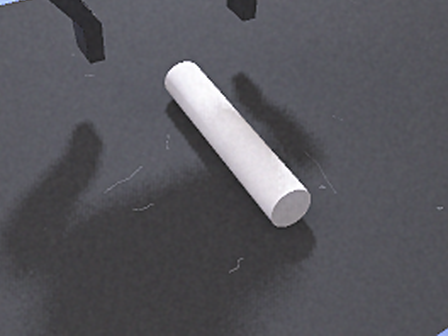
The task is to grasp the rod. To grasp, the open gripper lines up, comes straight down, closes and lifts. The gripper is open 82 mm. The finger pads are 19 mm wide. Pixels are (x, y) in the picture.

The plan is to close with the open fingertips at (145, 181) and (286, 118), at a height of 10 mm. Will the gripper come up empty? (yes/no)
no
